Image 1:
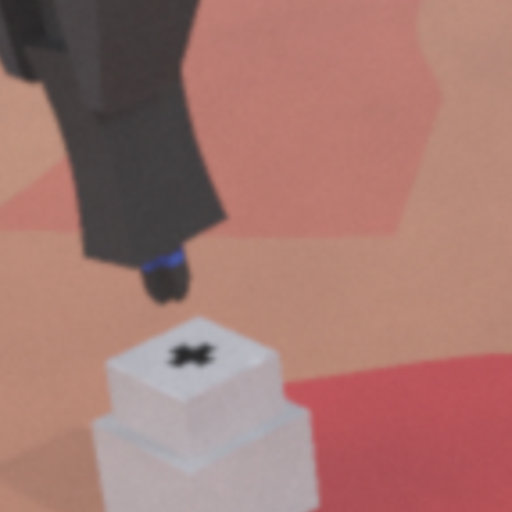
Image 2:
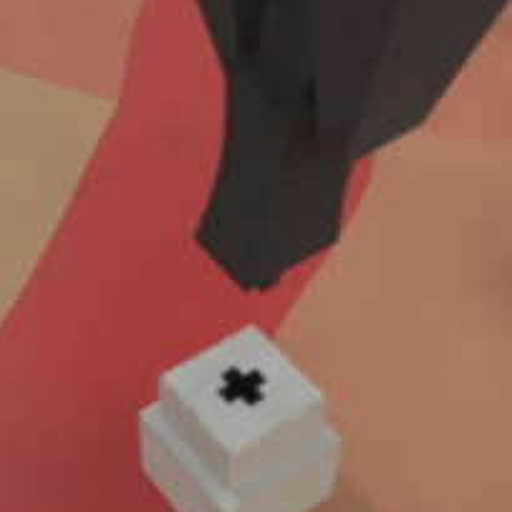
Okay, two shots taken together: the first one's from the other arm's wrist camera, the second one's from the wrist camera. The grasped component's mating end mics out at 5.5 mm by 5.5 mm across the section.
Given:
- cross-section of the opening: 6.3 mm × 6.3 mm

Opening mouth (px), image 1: (191, 355)
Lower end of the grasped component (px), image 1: (172, 297)
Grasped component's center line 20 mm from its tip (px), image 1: (128, 132)
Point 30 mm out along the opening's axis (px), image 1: (159, 118)
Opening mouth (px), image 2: (242, 386)
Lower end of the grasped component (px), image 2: (255, 281)
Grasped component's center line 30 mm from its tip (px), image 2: (308, 83)
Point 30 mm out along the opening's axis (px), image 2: (254, 204)
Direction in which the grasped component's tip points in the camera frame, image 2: [-0.12, 0.59, 0.80]
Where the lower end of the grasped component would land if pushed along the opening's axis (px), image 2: (250, 342)
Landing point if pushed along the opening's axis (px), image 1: (184, 385)

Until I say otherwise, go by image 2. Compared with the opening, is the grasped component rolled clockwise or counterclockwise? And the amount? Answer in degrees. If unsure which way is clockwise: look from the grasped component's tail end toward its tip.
Counterclockwise, 2 degrees

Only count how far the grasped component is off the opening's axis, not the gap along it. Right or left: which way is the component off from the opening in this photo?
It's off to the right.

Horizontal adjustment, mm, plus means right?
-0.7 mm

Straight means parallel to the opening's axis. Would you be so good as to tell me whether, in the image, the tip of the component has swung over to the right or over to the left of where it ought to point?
It has swung 7° over to the left.

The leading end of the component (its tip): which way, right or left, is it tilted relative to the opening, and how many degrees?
Left, 7°

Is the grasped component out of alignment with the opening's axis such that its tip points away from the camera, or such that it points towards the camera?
Away

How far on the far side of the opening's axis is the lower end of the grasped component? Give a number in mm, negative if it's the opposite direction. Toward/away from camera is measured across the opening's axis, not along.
7.2

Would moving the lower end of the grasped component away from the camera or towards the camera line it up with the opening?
Towards
